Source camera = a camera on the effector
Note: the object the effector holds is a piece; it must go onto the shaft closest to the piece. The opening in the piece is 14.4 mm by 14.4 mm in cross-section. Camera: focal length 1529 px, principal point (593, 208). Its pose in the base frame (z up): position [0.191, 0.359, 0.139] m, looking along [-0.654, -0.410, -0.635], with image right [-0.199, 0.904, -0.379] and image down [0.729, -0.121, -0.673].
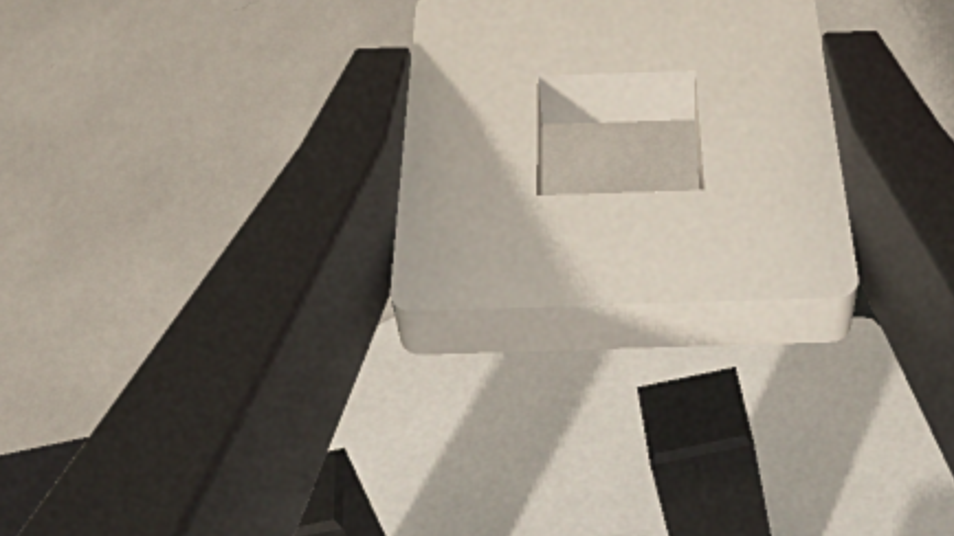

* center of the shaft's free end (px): (693, 410)
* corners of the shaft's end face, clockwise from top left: (643, 386), (729, 368), (744, 435), (655, 453)
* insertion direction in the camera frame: [0.19, 0.73, 0.66]
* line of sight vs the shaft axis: 41 degrees
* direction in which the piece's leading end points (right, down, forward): [0.03, 0.64, 0.77]
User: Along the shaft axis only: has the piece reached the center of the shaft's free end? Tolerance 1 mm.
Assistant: no
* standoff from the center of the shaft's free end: 3.68 cm
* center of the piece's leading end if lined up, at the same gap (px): (636, 155)
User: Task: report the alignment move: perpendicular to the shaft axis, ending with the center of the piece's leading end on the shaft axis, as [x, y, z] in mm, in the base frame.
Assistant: [-3.3, 0.9, -0.4]
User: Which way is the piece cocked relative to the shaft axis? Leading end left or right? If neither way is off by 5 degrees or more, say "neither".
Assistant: left
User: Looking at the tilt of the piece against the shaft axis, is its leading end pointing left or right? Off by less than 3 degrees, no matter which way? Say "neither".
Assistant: left
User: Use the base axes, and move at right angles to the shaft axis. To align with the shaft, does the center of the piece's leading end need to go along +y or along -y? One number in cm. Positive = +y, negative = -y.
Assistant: +0.09
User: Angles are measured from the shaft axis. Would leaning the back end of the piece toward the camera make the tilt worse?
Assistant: Yes
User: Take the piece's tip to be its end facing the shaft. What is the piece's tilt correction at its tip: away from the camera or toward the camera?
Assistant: The tip needs 9° toward the camera.
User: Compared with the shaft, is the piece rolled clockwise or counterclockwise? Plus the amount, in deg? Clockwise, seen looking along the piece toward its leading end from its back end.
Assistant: clockwise, 6 degrees
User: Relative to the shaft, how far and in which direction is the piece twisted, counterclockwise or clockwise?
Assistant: It's twisted 6° clockwise.
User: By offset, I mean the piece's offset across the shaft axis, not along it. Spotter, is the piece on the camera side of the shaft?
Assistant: Yes
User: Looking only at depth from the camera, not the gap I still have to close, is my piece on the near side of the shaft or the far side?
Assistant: It's on the near side.
